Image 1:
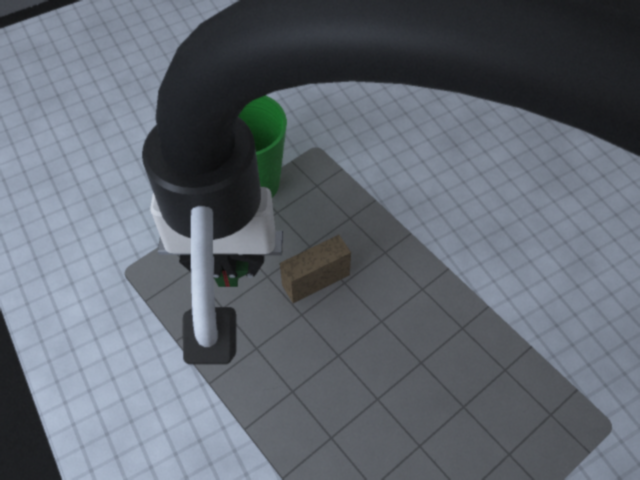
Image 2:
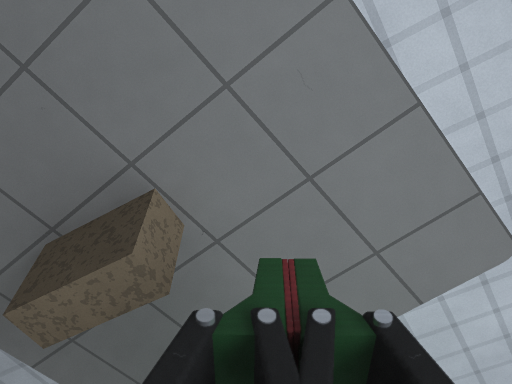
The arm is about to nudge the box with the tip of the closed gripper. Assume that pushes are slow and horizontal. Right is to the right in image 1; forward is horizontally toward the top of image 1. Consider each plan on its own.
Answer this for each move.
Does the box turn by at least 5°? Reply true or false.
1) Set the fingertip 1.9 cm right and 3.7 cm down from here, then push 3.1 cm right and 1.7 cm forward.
false
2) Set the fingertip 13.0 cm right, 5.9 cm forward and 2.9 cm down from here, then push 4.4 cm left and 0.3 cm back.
true
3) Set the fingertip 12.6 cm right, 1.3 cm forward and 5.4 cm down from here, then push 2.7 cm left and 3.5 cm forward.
true
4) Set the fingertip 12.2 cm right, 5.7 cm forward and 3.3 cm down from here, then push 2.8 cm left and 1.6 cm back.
false
